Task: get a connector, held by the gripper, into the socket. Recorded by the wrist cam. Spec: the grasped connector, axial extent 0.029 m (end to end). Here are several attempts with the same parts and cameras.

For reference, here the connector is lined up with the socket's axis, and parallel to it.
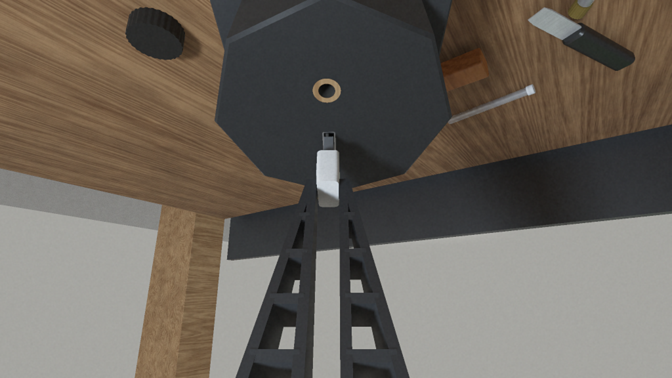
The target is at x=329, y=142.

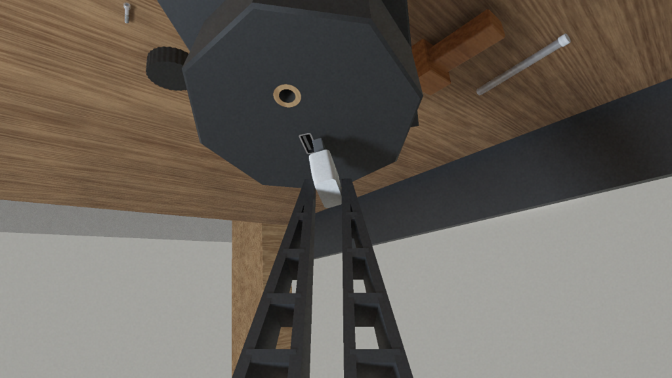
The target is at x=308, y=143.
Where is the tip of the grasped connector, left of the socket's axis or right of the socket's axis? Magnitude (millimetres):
5.6 mm right
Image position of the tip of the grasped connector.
x=320, y=147
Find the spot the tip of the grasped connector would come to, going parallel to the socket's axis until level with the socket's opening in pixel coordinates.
x=320, y=142
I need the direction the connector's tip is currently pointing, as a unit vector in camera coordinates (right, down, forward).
[-0.16, -0.74, 0.65]

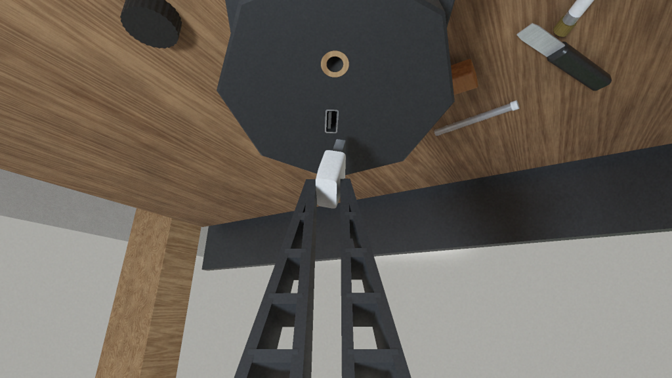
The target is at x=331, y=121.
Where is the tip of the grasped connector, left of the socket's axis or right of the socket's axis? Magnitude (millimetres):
4.4 mm right
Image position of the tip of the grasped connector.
x=340, y=149
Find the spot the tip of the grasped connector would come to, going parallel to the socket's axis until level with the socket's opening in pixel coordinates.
x=340, y=136
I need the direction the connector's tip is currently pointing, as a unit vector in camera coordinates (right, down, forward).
[0.22, -0.72, 0.66]

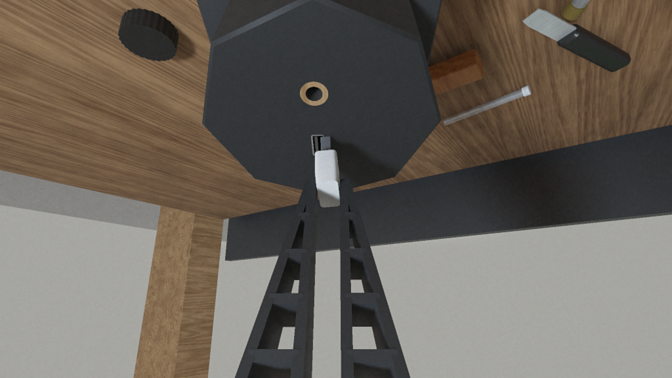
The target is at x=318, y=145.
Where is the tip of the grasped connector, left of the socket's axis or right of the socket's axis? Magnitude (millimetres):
4.0 mm right
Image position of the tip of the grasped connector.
x=326, y=145
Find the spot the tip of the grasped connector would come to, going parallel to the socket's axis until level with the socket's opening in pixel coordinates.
x=326, y=145
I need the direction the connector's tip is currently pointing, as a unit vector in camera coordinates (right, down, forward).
[-0.04, -0.78, 0.63]

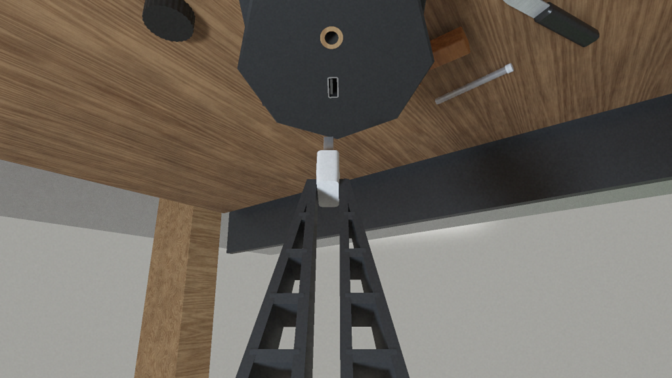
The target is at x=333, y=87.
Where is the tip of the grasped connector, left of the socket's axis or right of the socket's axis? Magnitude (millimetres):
3.0 mm left
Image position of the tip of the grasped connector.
x=329, y=145
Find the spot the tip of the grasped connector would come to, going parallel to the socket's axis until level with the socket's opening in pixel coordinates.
x=327, y=85
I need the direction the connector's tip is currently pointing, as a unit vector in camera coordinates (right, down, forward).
[0.01, -0.78, 0.63]

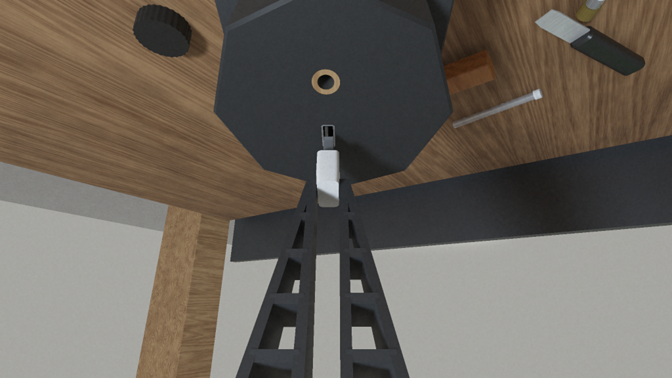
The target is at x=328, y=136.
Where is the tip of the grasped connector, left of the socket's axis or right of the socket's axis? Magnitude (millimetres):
0.6 mm right
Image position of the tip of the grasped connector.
x=329, y=145
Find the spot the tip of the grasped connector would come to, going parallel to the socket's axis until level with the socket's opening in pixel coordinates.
x=329, y=141
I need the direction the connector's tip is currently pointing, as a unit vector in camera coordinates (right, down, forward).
[0.01, -0.78, 0.63]

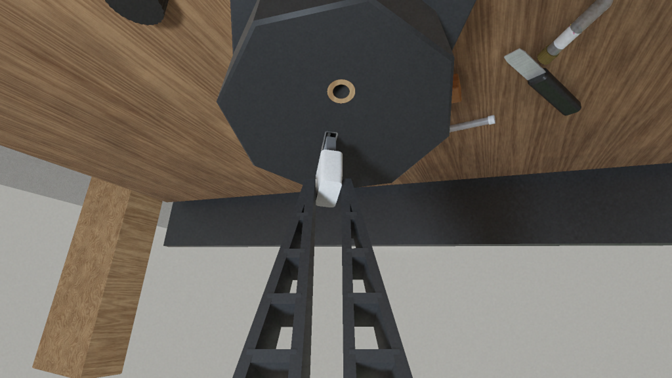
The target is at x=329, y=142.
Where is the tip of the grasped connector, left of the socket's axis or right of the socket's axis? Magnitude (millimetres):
0.0 mm
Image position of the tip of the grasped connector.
x=329, y=145
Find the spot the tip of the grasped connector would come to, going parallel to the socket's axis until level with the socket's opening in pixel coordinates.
x=329, y=142
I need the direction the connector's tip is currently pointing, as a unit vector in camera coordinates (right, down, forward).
[0.01, -0.78, 0.63]

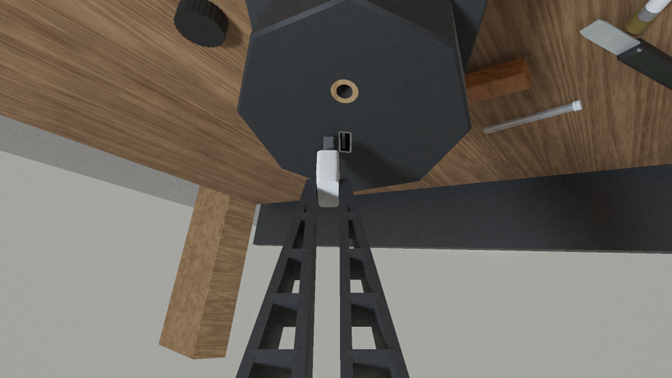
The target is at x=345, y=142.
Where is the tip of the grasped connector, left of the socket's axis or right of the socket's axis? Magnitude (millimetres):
7.1 mm left
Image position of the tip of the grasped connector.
x=329, y=145
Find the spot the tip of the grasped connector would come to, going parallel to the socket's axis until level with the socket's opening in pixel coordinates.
x=330, y=139
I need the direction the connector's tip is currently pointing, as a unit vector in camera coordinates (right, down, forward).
[0.01, -0.78, 0.63]
